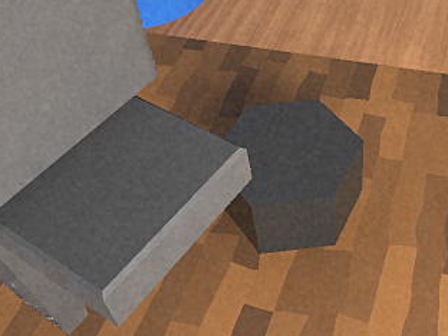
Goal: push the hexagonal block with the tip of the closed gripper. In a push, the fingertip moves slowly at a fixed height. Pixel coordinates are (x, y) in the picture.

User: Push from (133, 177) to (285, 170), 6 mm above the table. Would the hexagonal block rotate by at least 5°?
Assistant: Yes
